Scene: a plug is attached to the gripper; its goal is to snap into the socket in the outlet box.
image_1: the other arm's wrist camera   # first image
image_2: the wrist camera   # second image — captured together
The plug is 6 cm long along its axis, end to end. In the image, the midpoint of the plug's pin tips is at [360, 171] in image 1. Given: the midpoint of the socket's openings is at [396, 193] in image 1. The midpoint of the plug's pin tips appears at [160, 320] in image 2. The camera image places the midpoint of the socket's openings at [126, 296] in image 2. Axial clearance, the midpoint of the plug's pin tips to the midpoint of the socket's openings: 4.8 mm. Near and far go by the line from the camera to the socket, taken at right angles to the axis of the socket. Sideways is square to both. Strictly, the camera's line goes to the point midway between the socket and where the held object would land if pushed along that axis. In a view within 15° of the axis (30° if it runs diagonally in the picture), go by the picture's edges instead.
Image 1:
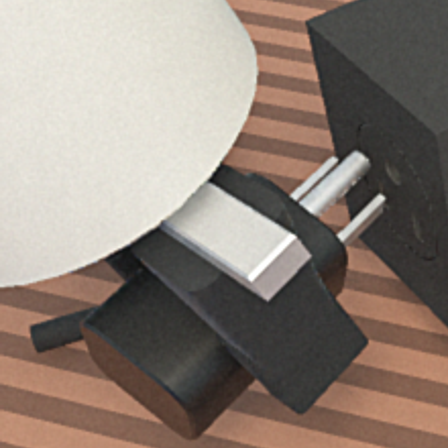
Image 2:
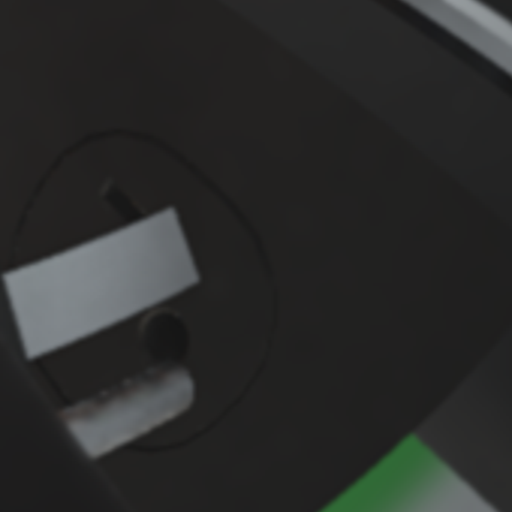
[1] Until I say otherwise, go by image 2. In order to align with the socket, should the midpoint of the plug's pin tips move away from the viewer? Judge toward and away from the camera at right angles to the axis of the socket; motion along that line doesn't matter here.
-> yes
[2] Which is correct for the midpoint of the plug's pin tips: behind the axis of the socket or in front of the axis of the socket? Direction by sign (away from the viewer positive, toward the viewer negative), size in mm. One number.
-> -6.4
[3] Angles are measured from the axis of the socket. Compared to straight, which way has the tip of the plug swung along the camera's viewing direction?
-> Toward the camera
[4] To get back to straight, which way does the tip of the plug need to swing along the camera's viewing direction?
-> Away from the camera
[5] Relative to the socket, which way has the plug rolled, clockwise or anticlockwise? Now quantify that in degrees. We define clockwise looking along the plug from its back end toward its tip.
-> clockwise, 26 degrees
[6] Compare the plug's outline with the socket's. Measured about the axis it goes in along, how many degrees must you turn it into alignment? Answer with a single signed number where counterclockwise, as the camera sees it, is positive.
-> +26 degrees
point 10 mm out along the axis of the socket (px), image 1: [355, 214]
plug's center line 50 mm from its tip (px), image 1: [178, 346]
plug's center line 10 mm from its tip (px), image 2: [62, 365]
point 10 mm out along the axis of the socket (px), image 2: [57, 328]
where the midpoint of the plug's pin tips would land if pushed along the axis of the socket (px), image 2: [189, 303]
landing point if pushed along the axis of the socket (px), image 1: [381, 161]
